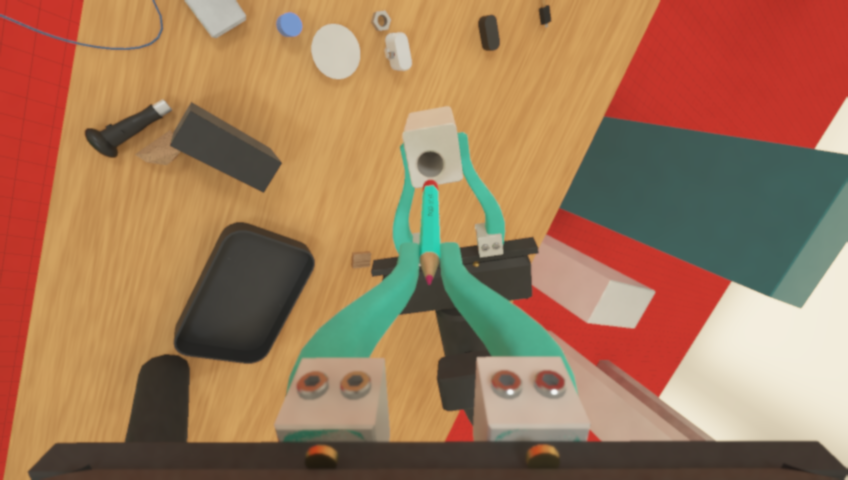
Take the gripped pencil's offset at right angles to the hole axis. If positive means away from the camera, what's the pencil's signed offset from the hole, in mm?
+8.6 mm
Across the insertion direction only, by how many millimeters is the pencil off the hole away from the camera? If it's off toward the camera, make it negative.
+8.6 mm
